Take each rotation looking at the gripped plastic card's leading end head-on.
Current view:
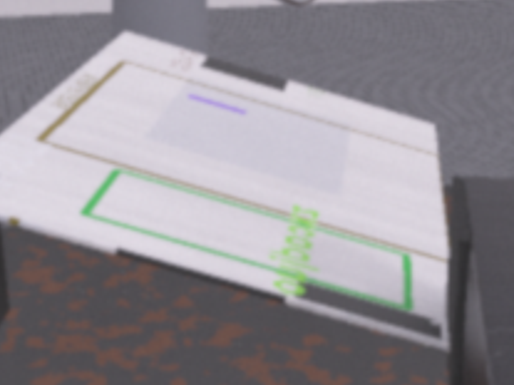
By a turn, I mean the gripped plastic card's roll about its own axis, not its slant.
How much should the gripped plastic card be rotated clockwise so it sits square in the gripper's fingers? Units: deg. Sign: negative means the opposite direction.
16

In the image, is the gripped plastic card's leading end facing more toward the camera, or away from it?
away
